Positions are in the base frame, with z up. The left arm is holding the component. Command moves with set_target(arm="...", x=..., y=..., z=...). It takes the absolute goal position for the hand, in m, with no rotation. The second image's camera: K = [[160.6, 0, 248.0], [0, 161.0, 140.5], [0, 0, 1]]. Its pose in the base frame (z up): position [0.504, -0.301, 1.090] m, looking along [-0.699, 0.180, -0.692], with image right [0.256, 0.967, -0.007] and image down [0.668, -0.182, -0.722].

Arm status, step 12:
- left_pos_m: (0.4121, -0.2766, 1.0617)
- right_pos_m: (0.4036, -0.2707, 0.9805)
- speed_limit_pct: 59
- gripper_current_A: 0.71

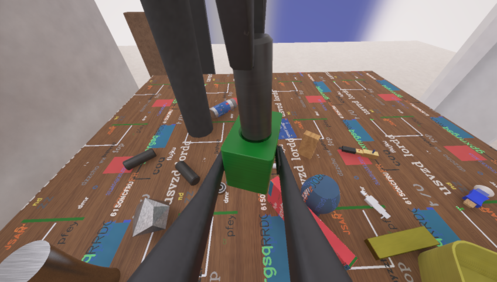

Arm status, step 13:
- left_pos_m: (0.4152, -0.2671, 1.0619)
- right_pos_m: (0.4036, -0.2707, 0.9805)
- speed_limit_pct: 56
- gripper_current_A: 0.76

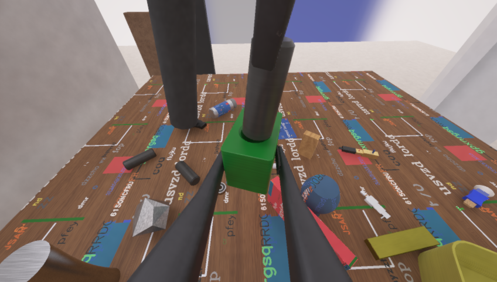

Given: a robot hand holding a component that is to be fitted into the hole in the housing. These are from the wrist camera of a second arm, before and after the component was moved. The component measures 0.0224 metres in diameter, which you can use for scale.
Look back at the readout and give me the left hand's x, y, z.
(0.4152, -0.2671, 1.0619)
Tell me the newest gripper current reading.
0.76 A
